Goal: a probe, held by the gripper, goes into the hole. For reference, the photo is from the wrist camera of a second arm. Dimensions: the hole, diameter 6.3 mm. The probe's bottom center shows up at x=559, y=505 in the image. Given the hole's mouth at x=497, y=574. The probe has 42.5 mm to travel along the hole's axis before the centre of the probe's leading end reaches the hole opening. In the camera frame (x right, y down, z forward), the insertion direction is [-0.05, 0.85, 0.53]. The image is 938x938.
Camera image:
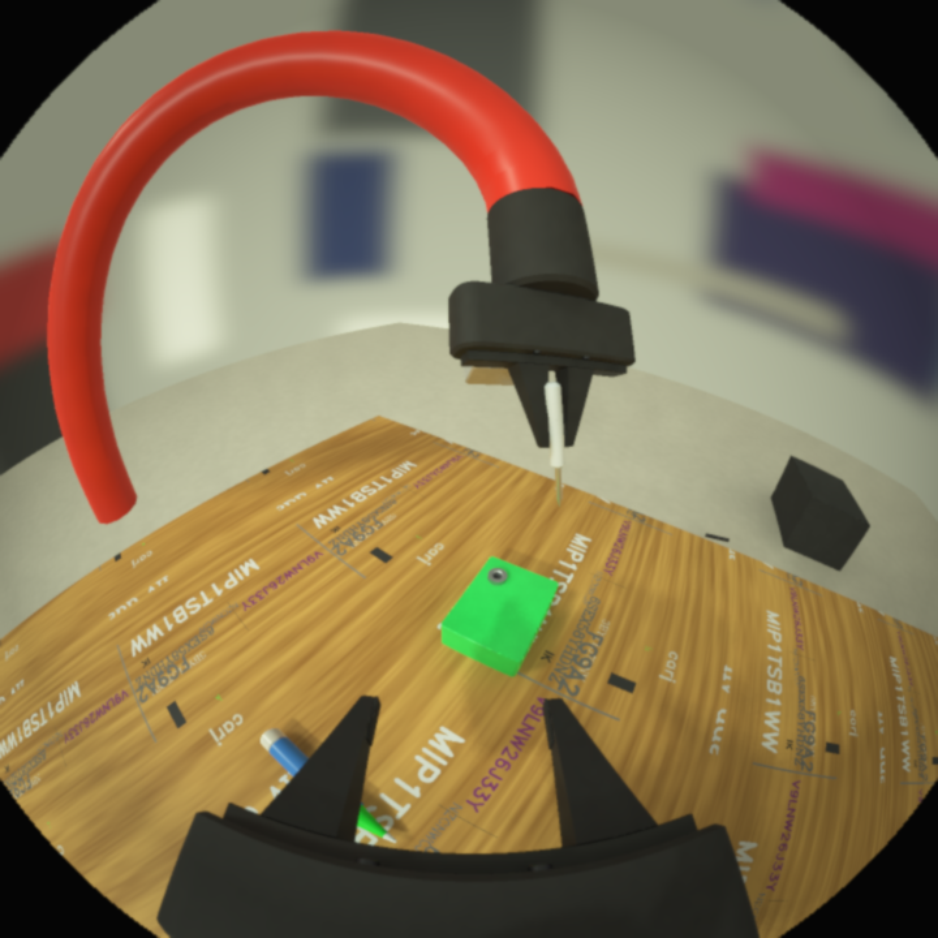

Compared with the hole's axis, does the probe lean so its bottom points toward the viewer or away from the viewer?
toward
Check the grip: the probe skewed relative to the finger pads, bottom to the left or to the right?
right
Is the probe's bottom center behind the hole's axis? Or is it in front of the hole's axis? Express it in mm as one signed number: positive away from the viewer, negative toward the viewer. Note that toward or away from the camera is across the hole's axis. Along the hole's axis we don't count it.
+33
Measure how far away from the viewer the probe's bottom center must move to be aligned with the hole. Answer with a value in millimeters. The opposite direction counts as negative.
-33
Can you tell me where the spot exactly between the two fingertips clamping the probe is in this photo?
x=555, y=447
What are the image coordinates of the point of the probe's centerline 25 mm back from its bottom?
x=558, y=471
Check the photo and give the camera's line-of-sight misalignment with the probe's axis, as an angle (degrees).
61
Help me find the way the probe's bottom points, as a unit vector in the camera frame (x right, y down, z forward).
[0.14, 0.92, 0.37]
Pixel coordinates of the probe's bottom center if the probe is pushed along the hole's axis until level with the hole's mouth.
x=547, y=551
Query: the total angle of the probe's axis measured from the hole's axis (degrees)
15
